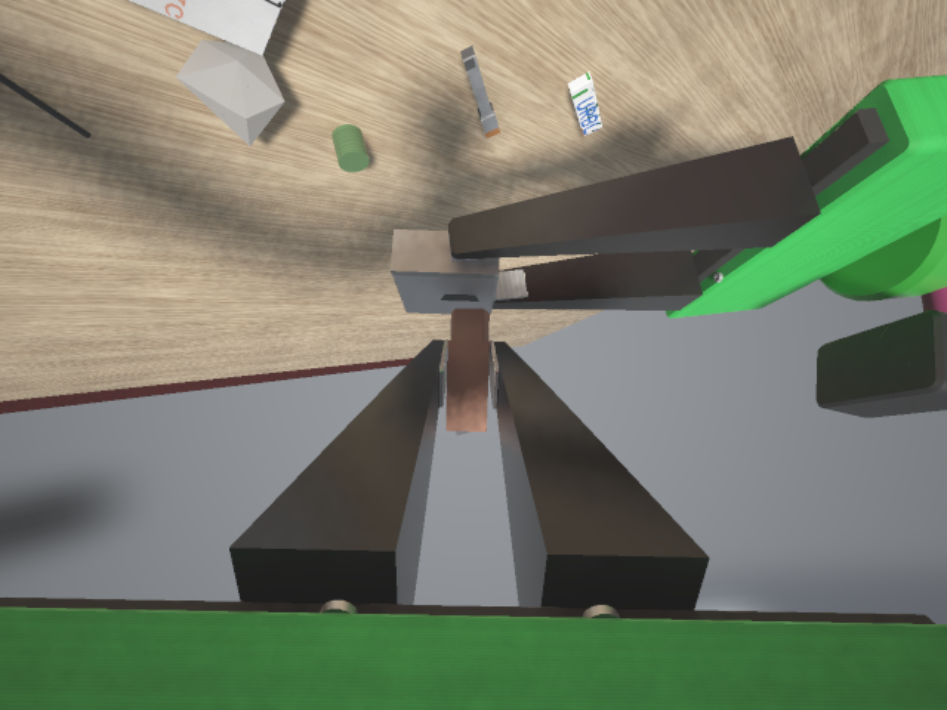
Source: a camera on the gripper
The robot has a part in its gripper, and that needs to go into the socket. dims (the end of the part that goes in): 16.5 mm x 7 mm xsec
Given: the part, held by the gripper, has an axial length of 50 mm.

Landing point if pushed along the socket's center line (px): (470, 298)
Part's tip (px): (469, 310)
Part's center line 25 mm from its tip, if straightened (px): (468, 368)
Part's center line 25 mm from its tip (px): (468, 369)
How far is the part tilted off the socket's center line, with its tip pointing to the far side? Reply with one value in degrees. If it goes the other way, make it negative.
-6
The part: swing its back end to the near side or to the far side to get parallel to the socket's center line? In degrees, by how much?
Near side, 6°
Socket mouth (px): (459, 297)
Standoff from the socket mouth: 5 mm
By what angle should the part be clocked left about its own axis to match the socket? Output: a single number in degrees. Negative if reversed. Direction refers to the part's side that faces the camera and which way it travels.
-4
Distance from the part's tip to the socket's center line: 4 mm
